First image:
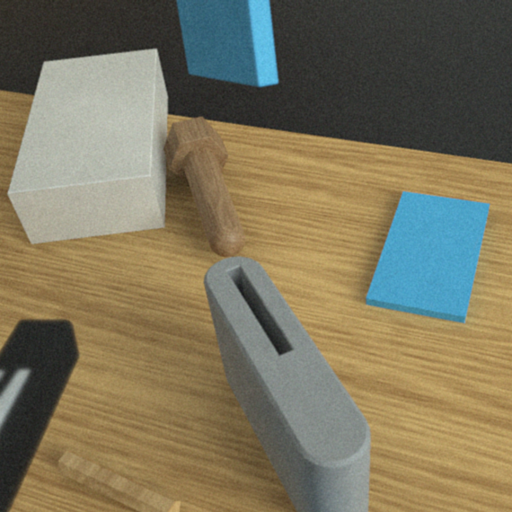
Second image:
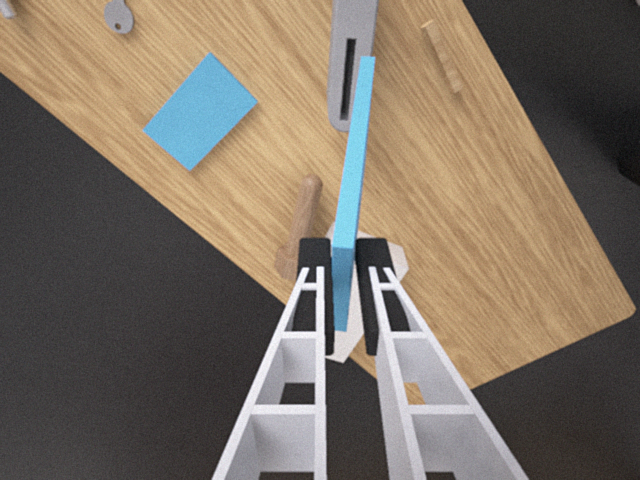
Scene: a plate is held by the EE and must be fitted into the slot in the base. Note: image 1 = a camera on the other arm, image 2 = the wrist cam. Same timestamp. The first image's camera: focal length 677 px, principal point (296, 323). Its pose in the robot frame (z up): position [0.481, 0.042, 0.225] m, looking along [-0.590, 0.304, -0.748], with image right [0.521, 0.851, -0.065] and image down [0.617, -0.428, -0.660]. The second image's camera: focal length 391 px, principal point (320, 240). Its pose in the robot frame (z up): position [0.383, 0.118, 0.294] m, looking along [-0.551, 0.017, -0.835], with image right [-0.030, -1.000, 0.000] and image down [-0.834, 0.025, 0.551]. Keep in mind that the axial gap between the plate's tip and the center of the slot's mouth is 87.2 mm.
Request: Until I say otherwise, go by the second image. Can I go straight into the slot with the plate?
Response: No. Swing the plate's back end 8 degrees right and 20 degrees up in the image, pivoting on its leading end. Roll it 4 degrees clockwise, as seen from its back end. Shift the plate 0.7 mm left and 6.6 mm down in the image. Then guide it straight in.
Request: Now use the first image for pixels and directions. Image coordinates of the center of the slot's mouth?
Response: (257, 307)
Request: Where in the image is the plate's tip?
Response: (228, 78)
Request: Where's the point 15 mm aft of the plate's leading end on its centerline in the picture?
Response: (219, 9)
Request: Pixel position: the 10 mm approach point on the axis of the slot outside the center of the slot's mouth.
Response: (254, 287)
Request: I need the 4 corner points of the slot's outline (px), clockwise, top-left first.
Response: (226, 270), (239, 265), (292, 348), (279, 354)
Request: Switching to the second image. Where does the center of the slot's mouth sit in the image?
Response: (347, 82)
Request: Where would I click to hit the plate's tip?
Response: (363, 113)
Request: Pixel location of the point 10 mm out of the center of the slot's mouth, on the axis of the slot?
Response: (348, 85)
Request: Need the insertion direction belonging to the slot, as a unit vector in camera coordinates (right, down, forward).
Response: [0.00, -0.55, 0.83]
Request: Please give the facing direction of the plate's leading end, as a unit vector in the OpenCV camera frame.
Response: [0.14, -0.80, 0.59]
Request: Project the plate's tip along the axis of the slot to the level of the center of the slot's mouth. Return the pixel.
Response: (349, 69)
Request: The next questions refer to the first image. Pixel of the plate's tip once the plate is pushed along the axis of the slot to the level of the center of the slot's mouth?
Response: (265, 320)
